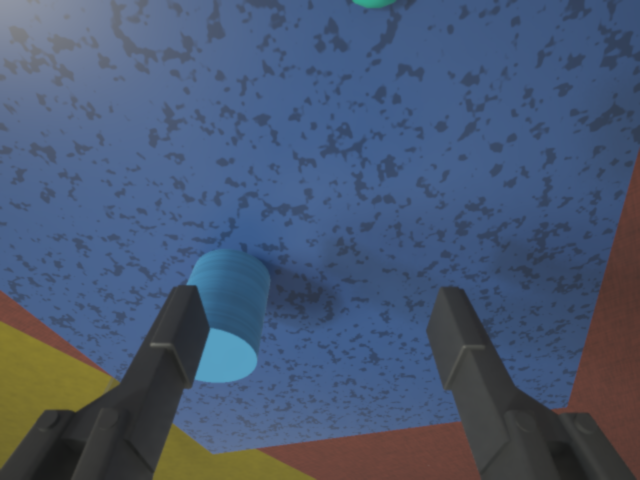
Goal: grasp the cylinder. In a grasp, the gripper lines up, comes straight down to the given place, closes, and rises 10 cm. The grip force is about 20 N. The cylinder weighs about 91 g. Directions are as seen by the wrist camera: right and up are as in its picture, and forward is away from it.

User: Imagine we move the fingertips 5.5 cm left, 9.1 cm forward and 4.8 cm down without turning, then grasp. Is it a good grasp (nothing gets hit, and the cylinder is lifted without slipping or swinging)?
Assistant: No

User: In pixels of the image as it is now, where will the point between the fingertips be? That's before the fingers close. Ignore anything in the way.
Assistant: [235, 353]

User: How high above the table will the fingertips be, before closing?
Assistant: 2.4 cm

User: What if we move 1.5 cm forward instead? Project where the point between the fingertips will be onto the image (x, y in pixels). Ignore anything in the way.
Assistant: [318, 302]
